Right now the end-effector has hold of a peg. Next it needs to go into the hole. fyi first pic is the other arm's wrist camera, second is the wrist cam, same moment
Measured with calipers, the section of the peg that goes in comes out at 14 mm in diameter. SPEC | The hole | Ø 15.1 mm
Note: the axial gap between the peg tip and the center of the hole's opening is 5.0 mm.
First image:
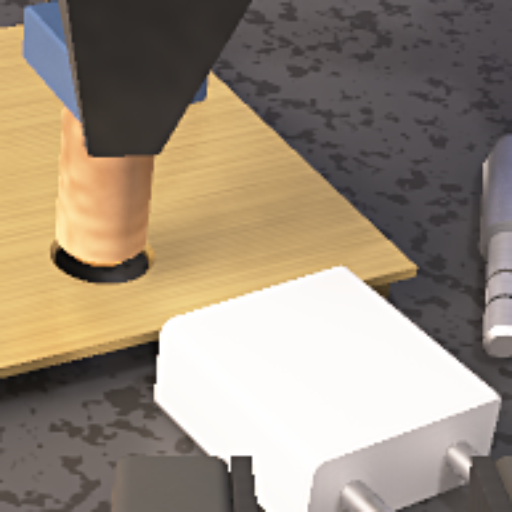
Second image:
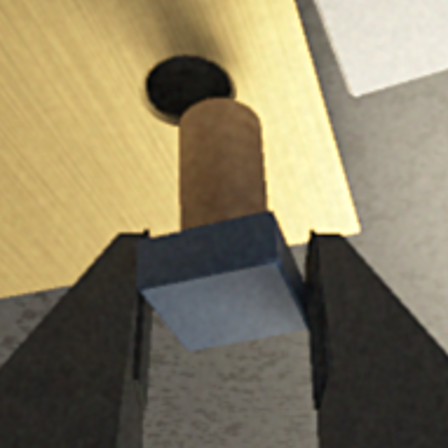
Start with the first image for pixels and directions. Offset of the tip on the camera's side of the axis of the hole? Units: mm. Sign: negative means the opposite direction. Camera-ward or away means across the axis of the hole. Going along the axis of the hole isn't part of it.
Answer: 5.7
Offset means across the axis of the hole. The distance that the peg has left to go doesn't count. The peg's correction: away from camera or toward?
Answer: Away from the camera.
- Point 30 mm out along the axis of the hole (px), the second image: [182, 234]
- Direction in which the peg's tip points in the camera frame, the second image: [-0.04, -0.84, 0.54]
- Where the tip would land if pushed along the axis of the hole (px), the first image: [98, 274]
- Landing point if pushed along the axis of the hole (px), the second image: [220, 100]
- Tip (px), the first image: [100, 246]
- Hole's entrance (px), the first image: [102, 254]
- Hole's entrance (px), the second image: [188, 93]
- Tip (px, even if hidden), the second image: [220, 121]
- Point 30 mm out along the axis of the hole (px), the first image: [114, 81]
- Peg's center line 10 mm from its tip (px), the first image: [104, 191]
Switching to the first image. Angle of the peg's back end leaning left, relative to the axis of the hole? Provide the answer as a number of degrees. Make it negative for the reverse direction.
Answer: 0
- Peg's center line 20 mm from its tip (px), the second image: [224, 214]
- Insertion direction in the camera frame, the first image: [-0.08, 0.75, 0.66]
